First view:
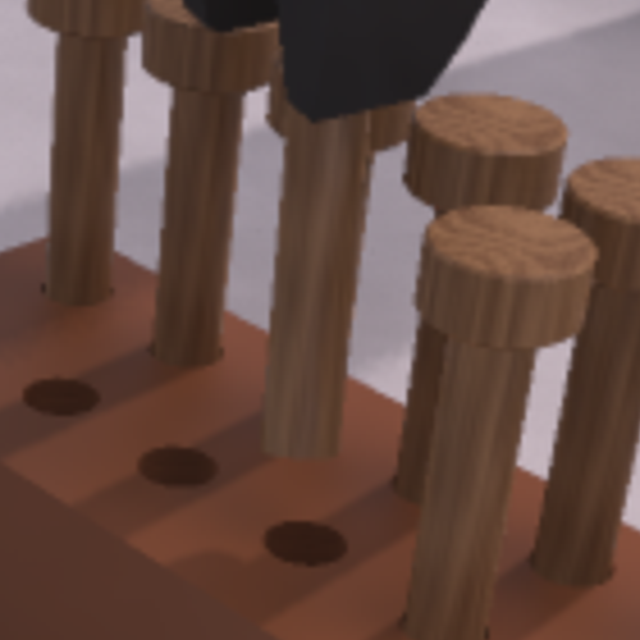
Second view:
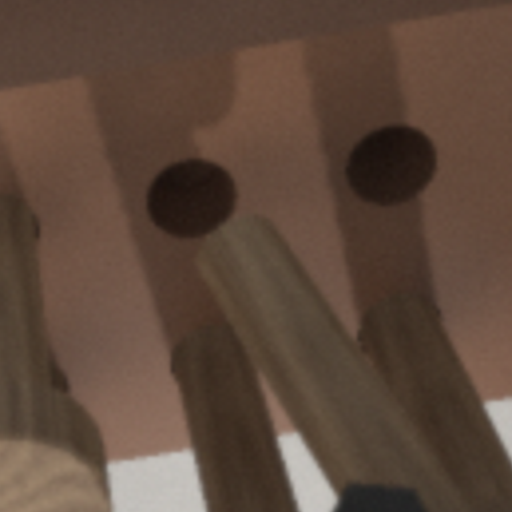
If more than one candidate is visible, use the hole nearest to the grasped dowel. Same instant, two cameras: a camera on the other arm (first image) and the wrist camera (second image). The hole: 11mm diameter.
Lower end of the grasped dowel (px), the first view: (299, 451)
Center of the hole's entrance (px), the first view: (305, 543)
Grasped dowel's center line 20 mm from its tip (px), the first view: (313, 292)
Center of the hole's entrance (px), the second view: (191, 199)
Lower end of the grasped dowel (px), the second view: (238, 249)
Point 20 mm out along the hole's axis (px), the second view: (217, 289)
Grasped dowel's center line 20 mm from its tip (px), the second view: (317, 372)
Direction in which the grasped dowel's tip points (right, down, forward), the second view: [-0.31, -0.61, 0.73]
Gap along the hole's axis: 11.5 mm
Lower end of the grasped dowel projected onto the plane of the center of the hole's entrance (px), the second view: (221, 200)
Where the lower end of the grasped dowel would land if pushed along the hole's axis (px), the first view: (289, 529)

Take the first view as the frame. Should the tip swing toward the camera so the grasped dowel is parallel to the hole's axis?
No

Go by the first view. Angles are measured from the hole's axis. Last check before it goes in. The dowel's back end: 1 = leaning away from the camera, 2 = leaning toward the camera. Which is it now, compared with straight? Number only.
1

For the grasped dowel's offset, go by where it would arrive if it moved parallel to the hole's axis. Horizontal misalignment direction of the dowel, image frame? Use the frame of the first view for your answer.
left

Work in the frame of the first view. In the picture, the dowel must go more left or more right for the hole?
More right

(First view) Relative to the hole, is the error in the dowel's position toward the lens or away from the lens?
Away from the lens
